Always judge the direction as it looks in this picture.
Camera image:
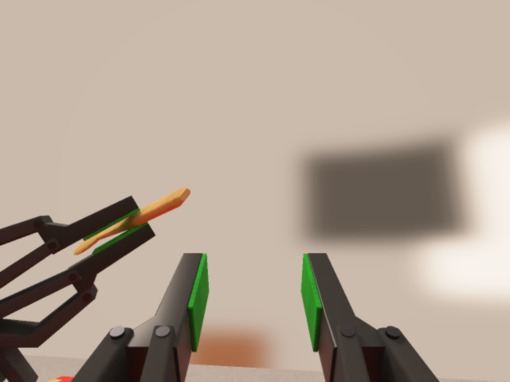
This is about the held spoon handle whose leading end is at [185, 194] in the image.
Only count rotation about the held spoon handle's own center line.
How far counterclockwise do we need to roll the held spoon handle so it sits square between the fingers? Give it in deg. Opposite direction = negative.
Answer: -15.4
